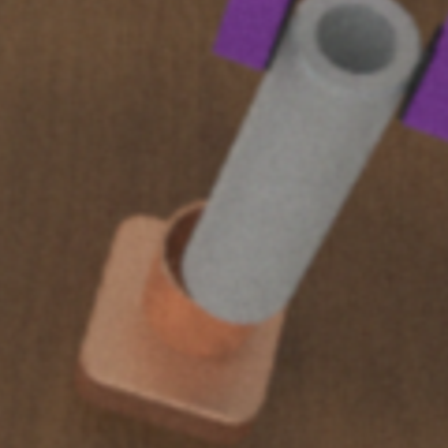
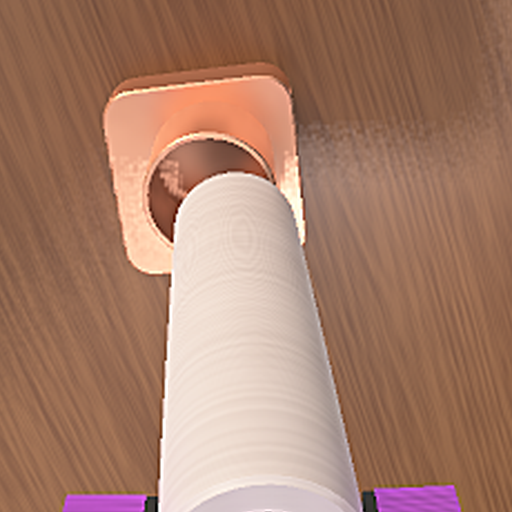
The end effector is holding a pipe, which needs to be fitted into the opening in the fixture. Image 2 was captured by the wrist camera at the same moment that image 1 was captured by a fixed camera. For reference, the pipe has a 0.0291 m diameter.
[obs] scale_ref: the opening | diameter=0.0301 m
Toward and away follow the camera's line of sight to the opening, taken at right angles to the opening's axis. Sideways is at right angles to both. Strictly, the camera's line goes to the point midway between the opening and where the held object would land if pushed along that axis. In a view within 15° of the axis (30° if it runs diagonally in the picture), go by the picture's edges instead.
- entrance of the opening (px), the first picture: (219, 254)
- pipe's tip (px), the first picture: (238, 273)
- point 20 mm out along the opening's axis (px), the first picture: (233, 220)
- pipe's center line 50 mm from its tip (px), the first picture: (281, 187)
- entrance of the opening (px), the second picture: (209, 198)
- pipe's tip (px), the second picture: (235, 230)
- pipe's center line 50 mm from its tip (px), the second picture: (243, 325)
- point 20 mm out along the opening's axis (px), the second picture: (206, 228)
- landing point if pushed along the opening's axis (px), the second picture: (235, 221)
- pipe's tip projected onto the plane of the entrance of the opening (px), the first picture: (234, 282)
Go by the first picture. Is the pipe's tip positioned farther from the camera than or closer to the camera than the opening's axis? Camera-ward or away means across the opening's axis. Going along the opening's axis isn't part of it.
closer
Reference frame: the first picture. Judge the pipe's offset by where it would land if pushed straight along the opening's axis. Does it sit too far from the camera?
No.
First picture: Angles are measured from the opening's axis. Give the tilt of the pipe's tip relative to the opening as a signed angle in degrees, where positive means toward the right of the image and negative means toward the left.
-2.1°
